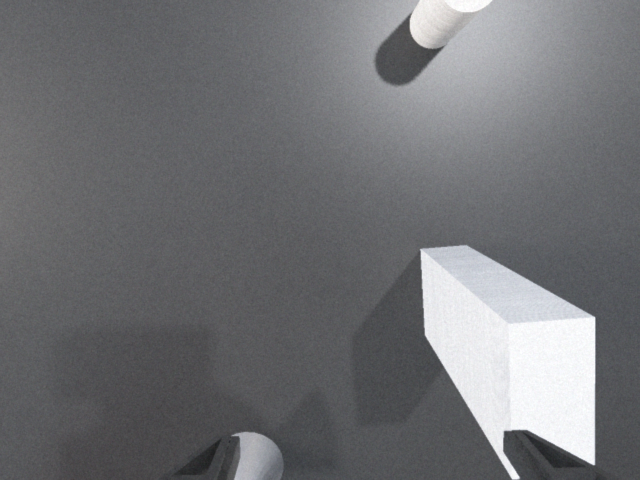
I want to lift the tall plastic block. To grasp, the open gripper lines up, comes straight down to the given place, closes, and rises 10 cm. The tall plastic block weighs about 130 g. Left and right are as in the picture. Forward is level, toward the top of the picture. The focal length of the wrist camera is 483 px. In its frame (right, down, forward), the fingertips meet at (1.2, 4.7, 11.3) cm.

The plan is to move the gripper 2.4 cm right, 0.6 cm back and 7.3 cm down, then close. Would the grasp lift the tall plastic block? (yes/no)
no

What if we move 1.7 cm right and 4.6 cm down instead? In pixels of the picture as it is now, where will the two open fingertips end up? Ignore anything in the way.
(317, 364) and (503, 360)

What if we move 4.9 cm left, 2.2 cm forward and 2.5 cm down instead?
(76, 320) and (296, 315)

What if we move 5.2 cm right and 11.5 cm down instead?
(393, 304) and (523, 301)

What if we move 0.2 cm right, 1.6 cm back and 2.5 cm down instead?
(264, 446) and (474, 442)
